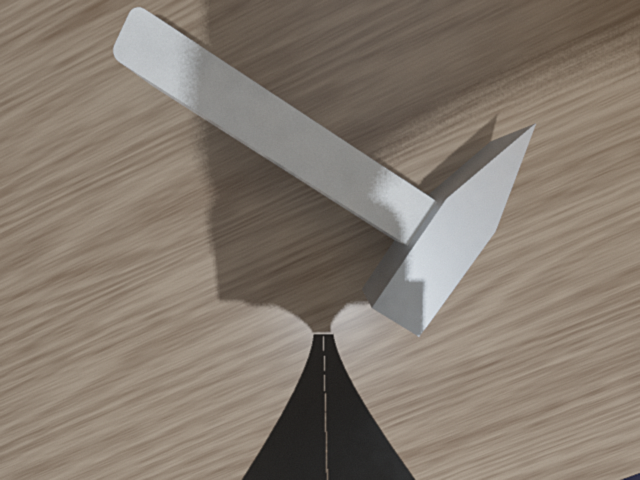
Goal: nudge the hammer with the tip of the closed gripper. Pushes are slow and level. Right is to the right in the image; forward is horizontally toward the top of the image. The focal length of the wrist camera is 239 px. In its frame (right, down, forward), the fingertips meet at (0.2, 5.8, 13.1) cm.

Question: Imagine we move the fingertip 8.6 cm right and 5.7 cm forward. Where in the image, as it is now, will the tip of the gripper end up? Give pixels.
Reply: (489, 243)

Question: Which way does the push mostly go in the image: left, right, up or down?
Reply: right

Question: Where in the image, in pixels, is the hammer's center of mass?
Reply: (420, 234)

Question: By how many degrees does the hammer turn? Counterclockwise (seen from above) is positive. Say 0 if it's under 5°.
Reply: 45
